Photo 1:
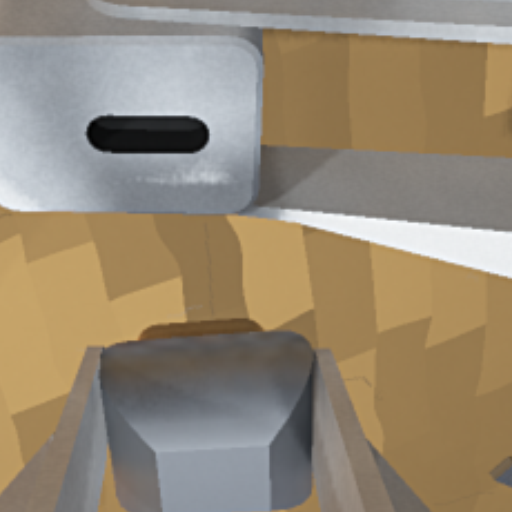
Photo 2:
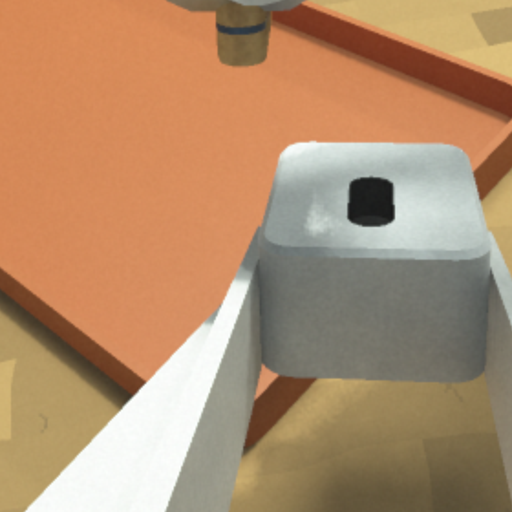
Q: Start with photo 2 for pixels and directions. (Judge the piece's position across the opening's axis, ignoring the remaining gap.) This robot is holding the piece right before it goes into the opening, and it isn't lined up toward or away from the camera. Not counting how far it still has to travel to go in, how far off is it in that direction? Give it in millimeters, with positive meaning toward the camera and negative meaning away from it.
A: +7.9 mm
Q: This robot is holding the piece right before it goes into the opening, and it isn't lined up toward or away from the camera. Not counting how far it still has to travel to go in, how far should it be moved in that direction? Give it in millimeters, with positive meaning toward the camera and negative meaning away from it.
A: -7.9 mm
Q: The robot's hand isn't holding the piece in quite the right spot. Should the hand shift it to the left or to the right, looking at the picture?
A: It should shift it to the right.
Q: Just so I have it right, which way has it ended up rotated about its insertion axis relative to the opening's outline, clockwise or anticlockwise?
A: Anticlockwise
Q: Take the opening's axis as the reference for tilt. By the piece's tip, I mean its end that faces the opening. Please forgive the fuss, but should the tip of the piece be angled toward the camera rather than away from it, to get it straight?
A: Yes
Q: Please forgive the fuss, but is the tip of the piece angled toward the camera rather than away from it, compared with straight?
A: No
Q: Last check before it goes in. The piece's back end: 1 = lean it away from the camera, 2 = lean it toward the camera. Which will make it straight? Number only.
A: 1
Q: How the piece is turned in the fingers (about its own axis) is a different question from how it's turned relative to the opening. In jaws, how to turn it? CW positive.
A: +3°
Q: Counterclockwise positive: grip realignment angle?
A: -3°
